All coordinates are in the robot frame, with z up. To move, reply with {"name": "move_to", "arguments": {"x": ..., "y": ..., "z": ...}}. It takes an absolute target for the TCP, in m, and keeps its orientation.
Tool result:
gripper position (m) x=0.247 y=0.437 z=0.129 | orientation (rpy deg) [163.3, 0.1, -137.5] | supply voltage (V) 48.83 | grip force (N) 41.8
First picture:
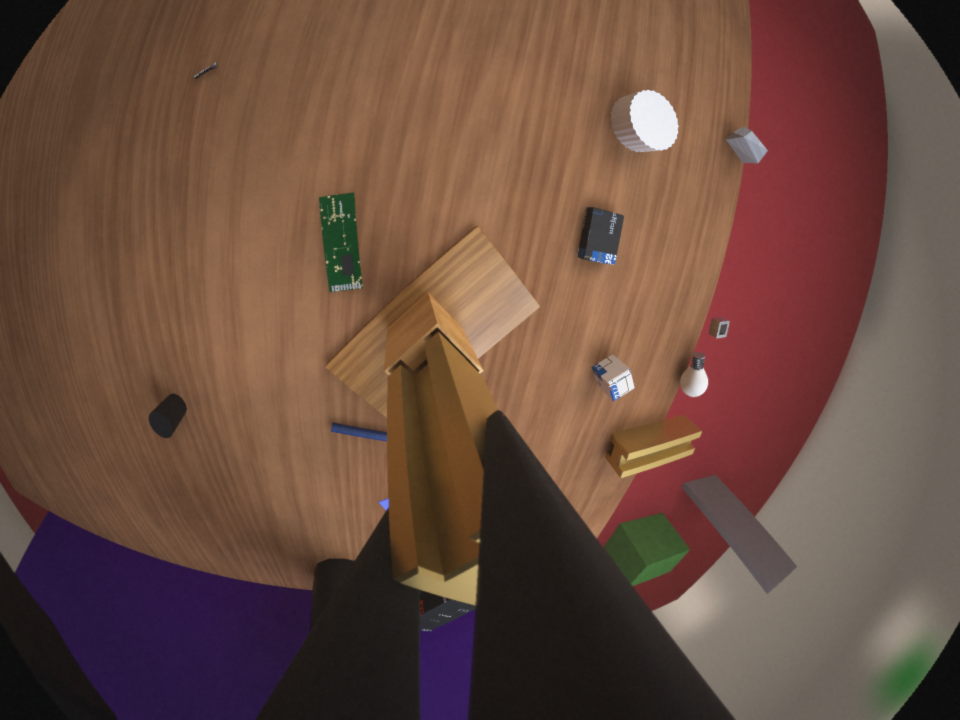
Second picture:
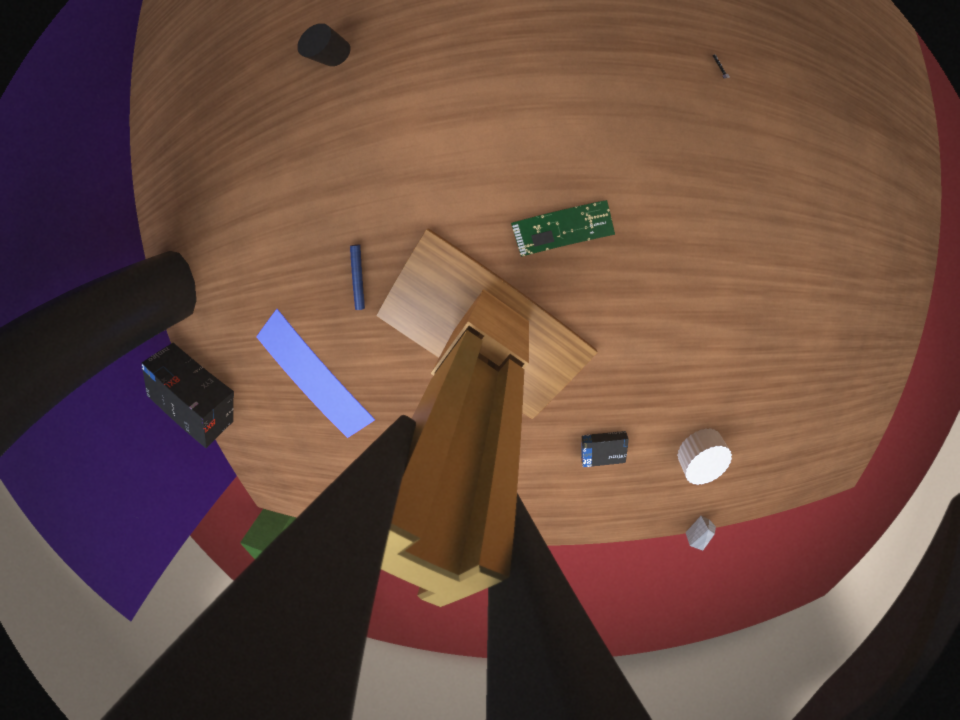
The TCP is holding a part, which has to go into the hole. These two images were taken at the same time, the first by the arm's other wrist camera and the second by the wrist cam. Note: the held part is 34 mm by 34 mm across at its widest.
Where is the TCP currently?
x=0.247 y=0.437 z=0.129

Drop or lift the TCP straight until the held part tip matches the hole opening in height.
{"name": "move_to", "arguments": {"x": 0.247, "y": 0.437, "z": 0.124}}
